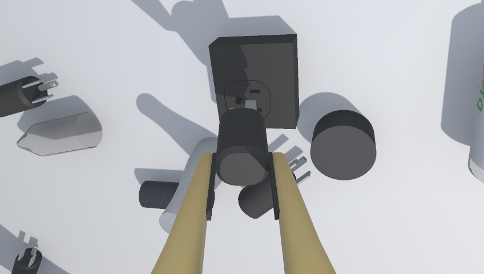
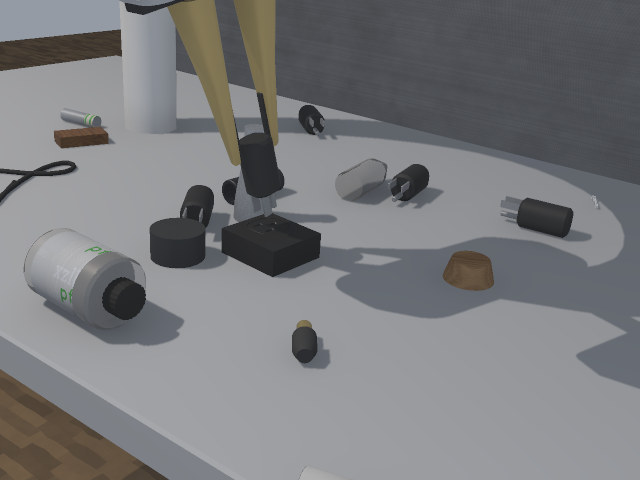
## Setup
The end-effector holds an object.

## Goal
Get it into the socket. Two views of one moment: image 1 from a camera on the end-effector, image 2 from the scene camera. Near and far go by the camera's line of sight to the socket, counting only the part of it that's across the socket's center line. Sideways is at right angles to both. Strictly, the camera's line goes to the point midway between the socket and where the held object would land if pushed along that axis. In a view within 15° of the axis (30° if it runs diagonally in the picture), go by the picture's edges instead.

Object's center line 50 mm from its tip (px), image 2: [256, 150]
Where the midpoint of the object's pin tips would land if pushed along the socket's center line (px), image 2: [267, 225]
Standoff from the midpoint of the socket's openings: 13 mm
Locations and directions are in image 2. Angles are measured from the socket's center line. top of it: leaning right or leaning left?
left
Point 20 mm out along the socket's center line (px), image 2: [269, 201]
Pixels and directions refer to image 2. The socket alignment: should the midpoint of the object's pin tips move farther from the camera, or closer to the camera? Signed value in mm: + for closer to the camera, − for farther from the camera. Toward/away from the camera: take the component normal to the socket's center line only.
1
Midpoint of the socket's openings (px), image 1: [247, 100]
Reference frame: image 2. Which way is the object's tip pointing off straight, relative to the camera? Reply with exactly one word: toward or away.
away
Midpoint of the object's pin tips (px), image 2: [268, 210]
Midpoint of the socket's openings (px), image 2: [268, 225]
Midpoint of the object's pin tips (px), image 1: [242, 110]
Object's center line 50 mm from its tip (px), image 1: [242, 157]
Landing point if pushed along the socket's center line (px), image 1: [247, 102]
